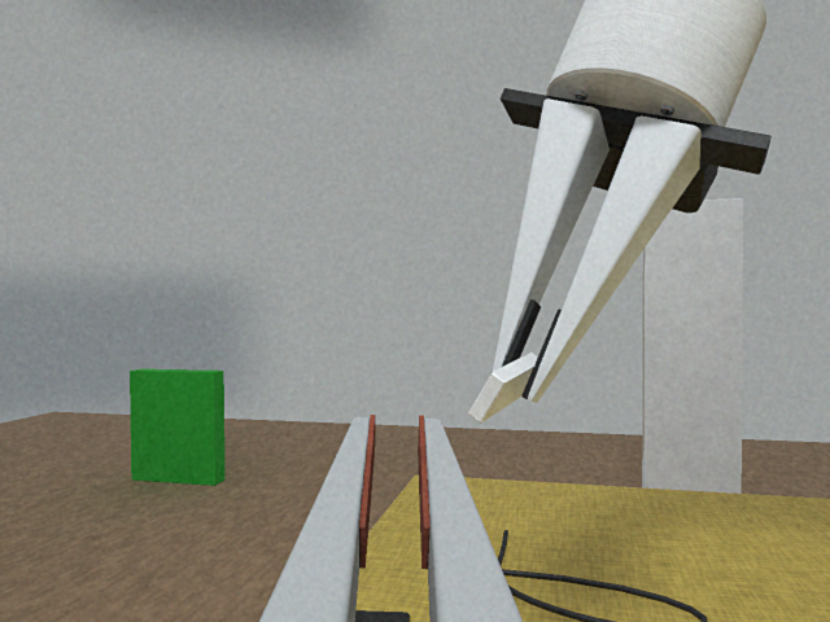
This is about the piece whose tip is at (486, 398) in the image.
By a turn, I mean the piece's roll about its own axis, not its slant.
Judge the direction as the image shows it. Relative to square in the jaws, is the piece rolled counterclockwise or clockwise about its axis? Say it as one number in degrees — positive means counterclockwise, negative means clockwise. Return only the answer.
-14
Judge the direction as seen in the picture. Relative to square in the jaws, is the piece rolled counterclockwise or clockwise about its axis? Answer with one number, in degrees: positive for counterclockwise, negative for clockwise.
-14
